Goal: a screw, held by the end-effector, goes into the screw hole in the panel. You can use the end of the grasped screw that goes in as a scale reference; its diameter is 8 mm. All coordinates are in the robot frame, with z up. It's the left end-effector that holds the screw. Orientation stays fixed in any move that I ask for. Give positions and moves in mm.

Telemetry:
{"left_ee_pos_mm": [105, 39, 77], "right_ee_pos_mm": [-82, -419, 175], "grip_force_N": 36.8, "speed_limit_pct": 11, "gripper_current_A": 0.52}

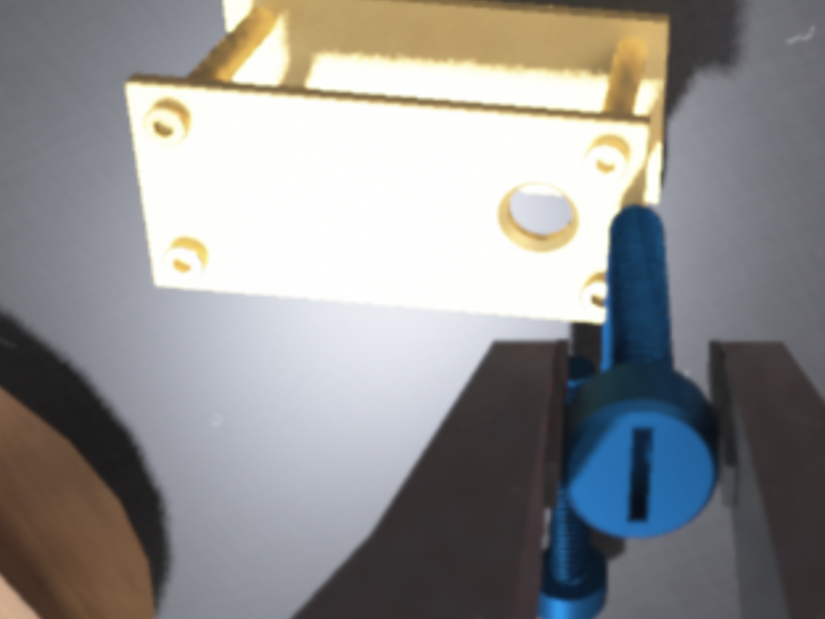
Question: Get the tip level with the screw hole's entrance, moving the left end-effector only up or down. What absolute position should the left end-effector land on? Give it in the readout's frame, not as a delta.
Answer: [105, 39, 75]
